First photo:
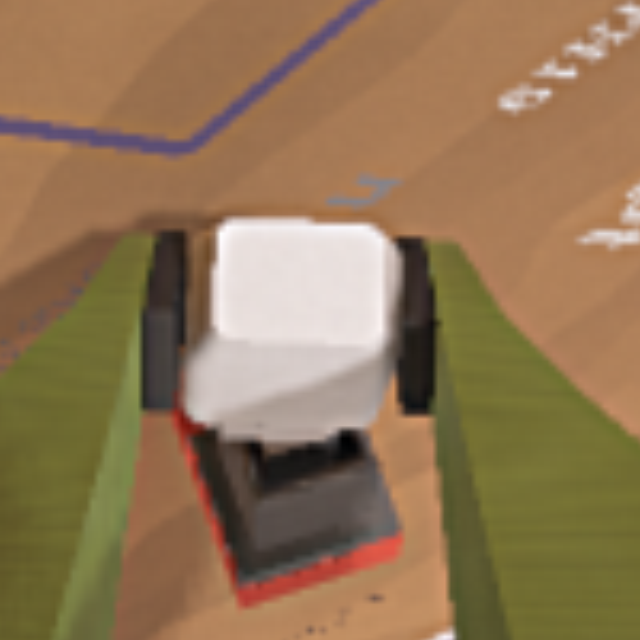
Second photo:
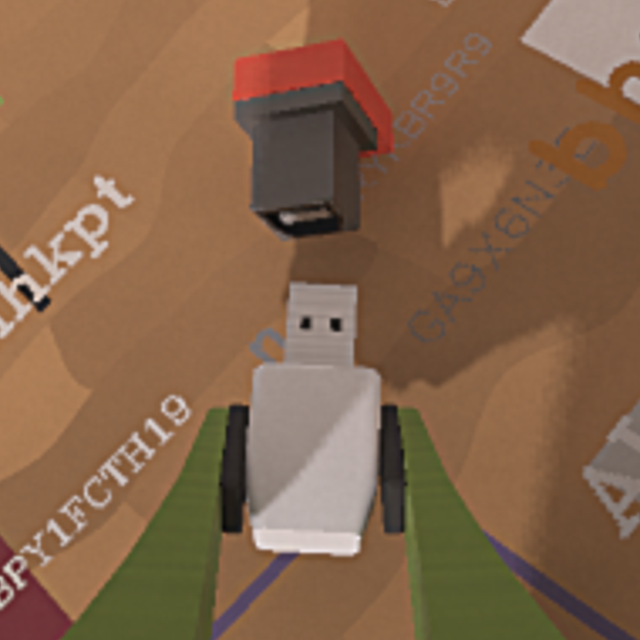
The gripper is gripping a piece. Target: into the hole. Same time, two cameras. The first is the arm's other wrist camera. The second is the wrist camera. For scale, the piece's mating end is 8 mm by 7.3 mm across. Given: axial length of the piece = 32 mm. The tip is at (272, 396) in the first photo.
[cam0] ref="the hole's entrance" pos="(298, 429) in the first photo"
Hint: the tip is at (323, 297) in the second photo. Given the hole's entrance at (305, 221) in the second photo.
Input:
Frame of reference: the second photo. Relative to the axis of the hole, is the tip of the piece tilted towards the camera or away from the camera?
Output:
away
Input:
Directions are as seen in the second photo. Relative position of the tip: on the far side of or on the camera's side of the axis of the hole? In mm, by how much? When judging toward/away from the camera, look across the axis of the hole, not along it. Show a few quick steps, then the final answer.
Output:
The second photo: tip at (323, 297), hole at (305, 221)
The first photo: tip at (272, 396), hole at (298, 429)
Let g be the gap along the axis, d the offset away from the second photo's camera, and s the offset to the right in the second photo
s ≈ 2.3 mm
In the second photo it looks 9.5 mm out along the axis: 0.91 g + 0.42 d = 9.5
In the first photo it looks 2.5 mm out along the axis: 0.34 g + 0.94 d - 0.04 s = 2.5
Solving: g = 11.0 mm, d = -1.2 mm
So: camera's side, 1.2 mm
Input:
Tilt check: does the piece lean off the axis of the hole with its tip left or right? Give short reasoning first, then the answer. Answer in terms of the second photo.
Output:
Tip at (323, 297)
30 mm back along its center line: (308, 522)
If it were straight, that would be at (321, 530)
The difference has a component of 13.5 px left
At about 9.06 px/mm, that's 13.5 / 9.06 = 1.5 mm
Its tail end leans asin(1.5 / 30) = 3° that way, so its tip points right
So: right
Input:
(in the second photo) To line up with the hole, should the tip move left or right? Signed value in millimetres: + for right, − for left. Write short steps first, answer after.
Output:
Tip at (323, 297), hole at (305, 221)
Gap along the axis ≈ 11.1 mm
Pushed straight in, it lands at (323, 217)
Its miss has a component of 18.1 px right
Scale that way ≈ 7.86 px/mm
Offset = 18.1 / 7.86 = 2.3 mm
So: -2.3
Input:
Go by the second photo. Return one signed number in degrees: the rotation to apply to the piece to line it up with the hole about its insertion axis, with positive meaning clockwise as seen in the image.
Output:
-21
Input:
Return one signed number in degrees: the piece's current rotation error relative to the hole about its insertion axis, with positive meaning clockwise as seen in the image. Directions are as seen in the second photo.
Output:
21
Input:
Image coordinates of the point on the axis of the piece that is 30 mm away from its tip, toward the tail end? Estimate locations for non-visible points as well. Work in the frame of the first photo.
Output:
(297, 291)
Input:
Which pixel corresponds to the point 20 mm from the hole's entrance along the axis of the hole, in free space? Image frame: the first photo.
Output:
(303, 340)
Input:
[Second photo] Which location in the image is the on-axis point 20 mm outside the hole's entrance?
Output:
(303, 366)
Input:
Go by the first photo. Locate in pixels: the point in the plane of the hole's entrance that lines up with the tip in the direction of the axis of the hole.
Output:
(270, 443)
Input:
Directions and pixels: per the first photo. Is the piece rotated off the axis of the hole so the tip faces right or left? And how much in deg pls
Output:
left, 3°
